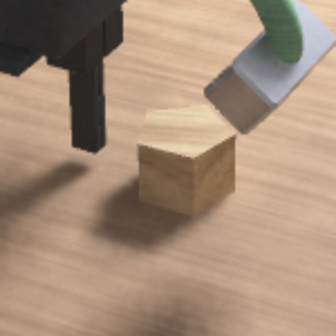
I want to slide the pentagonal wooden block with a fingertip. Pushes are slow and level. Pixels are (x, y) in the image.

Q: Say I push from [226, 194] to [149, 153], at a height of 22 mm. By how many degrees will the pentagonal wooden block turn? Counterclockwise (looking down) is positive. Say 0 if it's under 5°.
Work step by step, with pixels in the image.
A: In the image, it goes mostly left.
The center of mass is at [184, 159]. Projected to the push's height, it's at [184, 144].
The push's line passes below the center of mass.
Pushing left, below the center of mass, turns it clockwise.
Answer: -52
